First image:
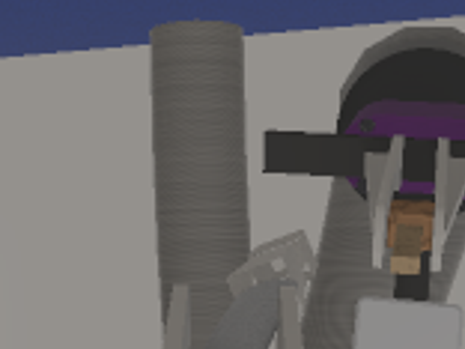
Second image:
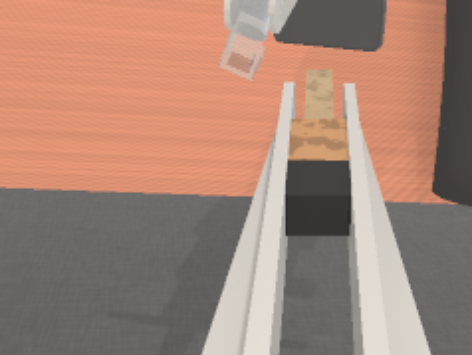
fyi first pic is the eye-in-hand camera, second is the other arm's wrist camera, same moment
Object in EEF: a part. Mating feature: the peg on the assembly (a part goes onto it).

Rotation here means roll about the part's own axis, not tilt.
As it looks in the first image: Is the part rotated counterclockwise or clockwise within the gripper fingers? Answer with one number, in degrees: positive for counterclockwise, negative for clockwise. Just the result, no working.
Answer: 24
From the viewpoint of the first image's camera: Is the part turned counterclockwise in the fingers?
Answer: yes
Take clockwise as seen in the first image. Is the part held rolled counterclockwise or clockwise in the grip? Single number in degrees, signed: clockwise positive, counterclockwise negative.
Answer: -24
